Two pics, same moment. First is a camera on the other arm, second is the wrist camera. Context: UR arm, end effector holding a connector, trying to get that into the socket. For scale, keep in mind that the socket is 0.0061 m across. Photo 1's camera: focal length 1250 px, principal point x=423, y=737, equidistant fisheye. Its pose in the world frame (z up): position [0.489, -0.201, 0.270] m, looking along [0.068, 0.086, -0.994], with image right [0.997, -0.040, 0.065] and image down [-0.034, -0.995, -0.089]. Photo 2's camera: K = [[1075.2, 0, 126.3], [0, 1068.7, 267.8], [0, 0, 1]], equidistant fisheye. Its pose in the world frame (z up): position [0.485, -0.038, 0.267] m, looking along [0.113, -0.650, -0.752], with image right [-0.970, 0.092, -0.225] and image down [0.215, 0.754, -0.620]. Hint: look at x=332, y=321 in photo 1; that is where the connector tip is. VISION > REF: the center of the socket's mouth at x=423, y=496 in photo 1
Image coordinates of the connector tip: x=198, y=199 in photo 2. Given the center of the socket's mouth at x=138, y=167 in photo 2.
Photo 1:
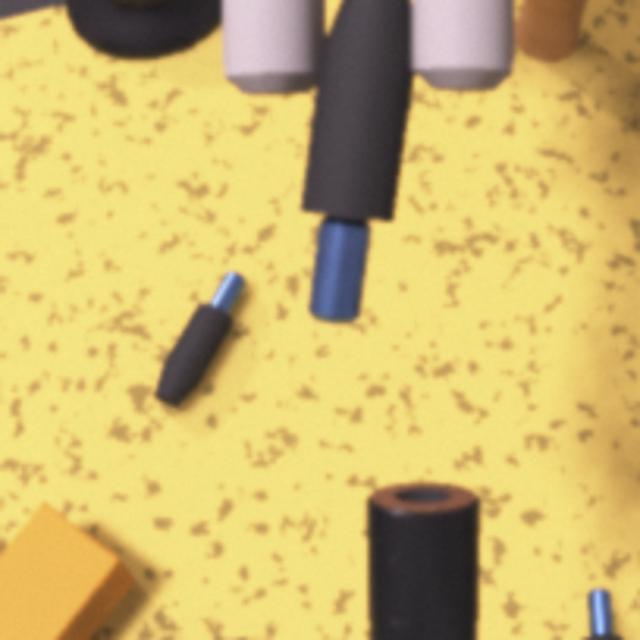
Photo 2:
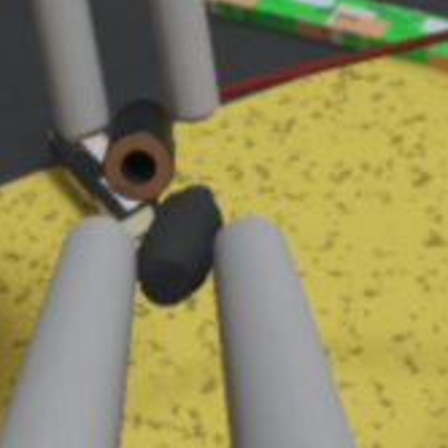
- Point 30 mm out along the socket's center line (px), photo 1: x=423, y=207
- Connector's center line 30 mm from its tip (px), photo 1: x=372, y=33
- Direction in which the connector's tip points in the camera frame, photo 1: [-0.14, 0.89, 0.43]
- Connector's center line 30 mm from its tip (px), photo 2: x=170, y=269
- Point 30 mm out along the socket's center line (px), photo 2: x=131, y=216
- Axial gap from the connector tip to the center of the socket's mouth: 18.2 mm
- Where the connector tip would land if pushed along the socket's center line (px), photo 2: x=195, y=171
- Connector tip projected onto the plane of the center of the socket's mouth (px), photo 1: x=336, y=490
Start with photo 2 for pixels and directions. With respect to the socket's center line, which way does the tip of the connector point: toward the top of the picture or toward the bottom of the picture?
Up
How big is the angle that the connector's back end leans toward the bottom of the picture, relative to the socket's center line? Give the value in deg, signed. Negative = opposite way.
2.2
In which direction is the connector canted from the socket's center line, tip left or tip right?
Right
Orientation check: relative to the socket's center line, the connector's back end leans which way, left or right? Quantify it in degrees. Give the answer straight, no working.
Left, 7.8°
